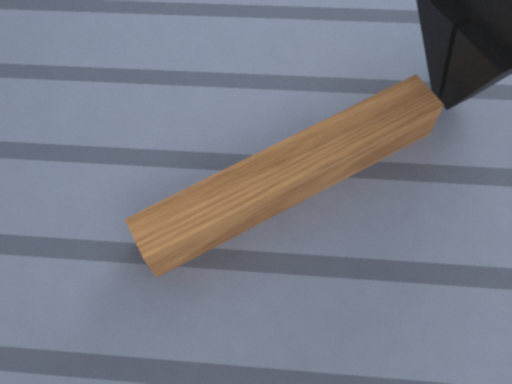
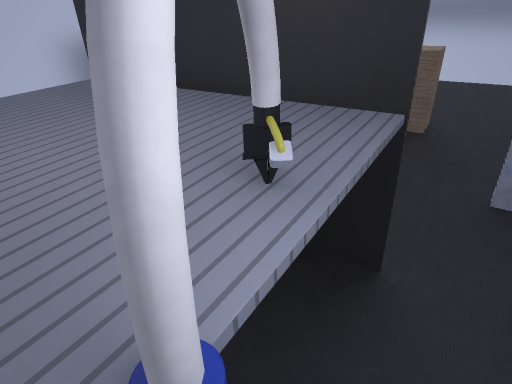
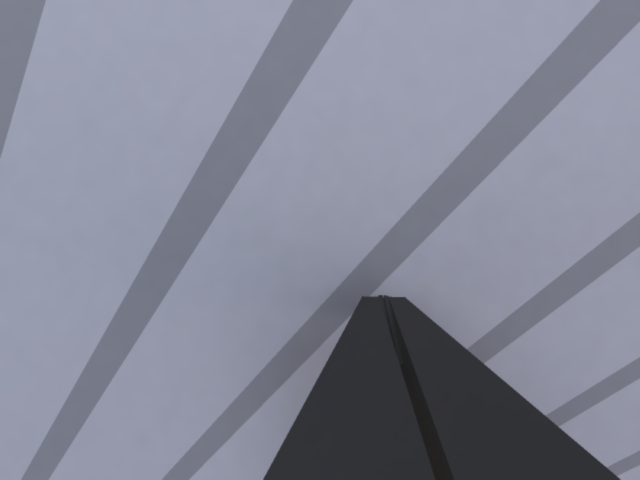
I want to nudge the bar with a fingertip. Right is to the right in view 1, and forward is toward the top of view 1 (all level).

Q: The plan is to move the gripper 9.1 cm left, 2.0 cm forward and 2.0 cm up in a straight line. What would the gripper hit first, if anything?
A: The bar
